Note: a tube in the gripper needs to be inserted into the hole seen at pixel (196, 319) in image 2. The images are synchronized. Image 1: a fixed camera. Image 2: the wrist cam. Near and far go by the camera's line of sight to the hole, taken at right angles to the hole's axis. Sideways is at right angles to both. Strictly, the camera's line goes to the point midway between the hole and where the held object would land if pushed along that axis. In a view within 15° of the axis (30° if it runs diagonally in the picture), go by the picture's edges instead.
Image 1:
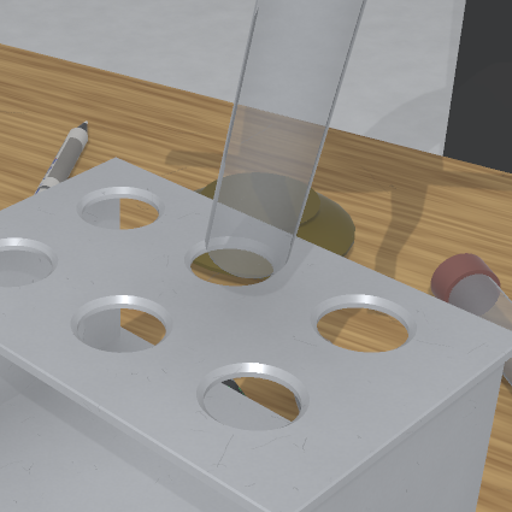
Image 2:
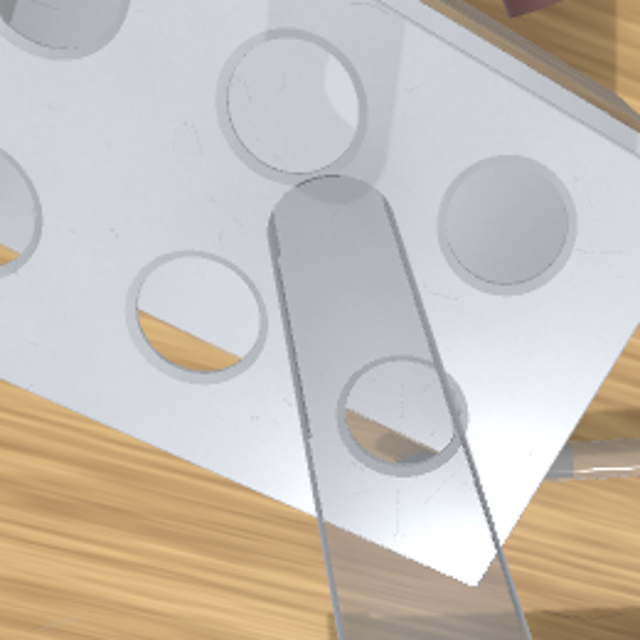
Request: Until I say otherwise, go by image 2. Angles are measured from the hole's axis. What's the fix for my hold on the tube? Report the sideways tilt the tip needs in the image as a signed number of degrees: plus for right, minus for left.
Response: 17°
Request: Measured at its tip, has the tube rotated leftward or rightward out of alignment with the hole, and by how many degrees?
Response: Leftward, 17°
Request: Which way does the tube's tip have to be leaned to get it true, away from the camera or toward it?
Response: Away
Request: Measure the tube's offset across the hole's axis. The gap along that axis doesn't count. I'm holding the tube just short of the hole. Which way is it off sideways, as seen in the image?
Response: Right.
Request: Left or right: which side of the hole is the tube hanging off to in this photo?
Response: right
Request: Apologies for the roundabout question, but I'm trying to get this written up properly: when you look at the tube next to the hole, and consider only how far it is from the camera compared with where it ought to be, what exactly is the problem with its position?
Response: It's too close to the camera
